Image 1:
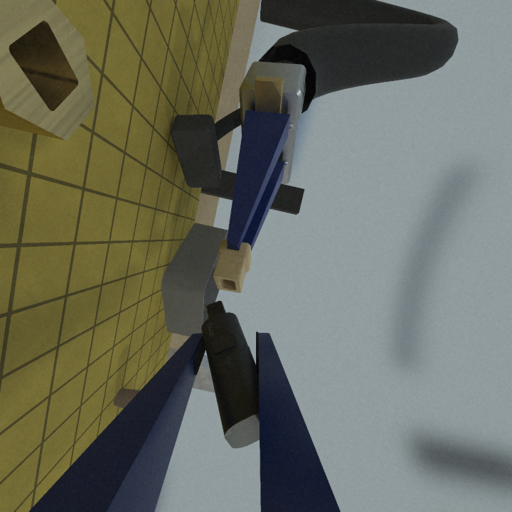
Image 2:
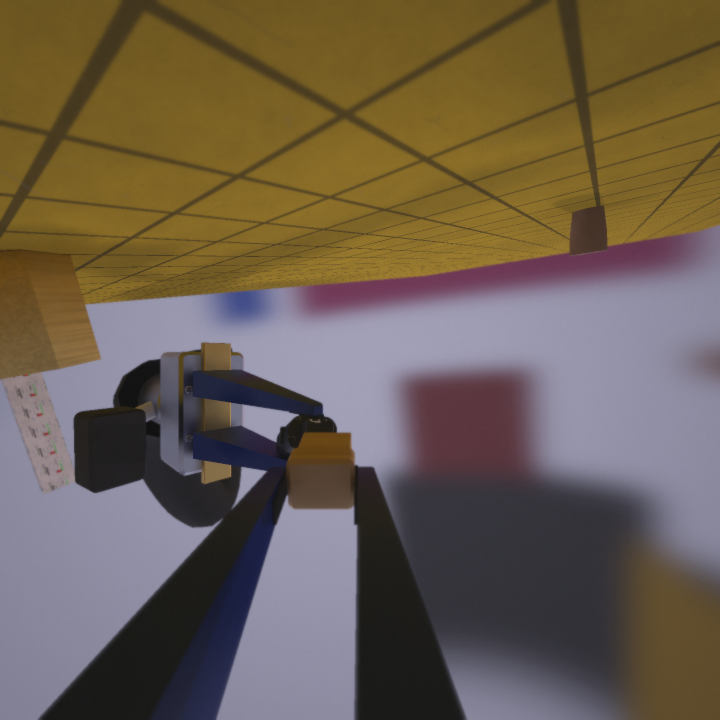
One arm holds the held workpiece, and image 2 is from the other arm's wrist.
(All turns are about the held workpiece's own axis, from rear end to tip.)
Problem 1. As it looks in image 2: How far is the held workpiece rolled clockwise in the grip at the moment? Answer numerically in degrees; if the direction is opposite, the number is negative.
7.6
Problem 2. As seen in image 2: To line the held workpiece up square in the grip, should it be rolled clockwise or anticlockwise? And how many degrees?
7.6 degrees anticlockwise
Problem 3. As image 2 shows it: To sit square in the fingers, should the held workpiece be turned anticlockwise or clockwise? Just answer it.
anticlockwise
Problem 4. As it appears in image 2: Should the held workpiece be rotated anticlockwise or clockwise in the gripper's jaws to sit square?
anticlockwise
